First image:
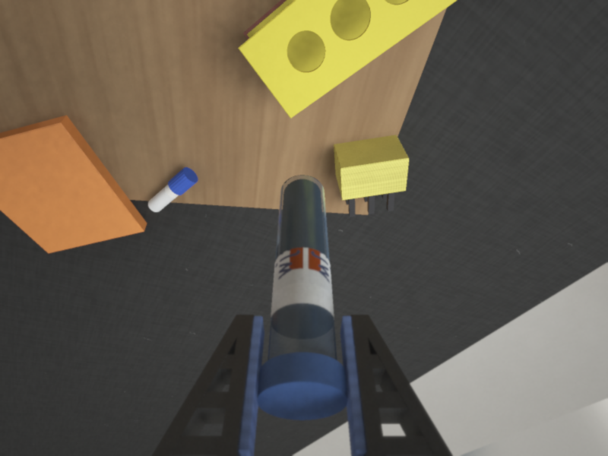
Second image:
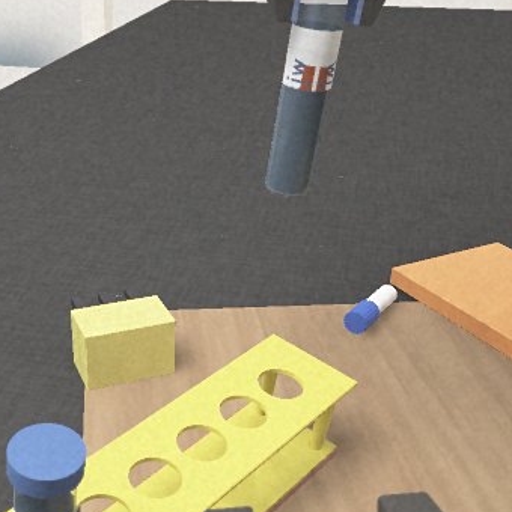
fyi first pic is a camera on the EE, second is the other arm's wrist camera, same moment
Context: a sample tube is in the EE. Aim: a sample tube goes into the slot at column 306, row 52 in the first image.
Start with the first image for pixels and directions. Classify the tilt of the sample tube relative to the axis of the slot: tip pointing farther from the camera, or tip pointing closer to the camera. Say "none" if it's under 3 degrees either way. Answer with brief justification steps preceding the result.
Tip at [302, 191]
50 mm back along its center line: [302, 322]
If it were straight, that would be at [303, 312]
The difference has a component of 11.0 px farther from the camera
At about 2.9 px/mm, that's 11.0 / 2.9 = 3.8 mm
Its rear end leans asin(3.8 / 50) = 4° that way, so its tip points closer to the camera
Final answer: closer
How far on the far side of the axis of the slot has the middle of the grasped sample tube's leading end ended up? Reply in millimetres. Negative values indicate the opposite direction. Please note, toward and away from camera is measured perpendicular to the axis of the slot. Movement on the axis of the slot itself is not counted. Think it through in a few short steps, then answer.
The first image: tip at [302, 191], slot at [306, 52]
The second image: tip at [286, 189], slot at [280, 383]
Let g be the gap along the axis, d the offset away from the first image's camera, and s the offset to the right in the first image
s ≈ -2.6 mm
In the first image it looks 40.7 mm out along the axis: 0.2 g + 0.98 d + 0.04 s = 40.7
In the second image it looks 60.0 mm out along the axis: 0.78 g + 0.54 d - 0.31 s = 60.0
Solving: g = 54.8 mm, d = 30.5 mm
Final answer: 30.5
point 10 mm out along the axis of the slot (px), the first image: [306, 58]
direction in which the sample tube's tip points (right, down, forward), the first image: [0.00, -0.67, 0.74]
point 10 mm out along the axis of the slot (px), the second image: [287, 359]
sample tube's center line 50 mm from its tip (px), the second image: [317, 25]
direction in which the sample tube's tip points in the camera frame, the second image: [-0.08, 0.85, 0.51]
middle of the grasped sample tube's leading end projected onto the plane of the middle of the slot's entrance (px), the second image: [256, 327]
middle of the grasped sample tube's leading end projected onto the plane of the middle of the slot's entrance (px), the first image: [301, 127]
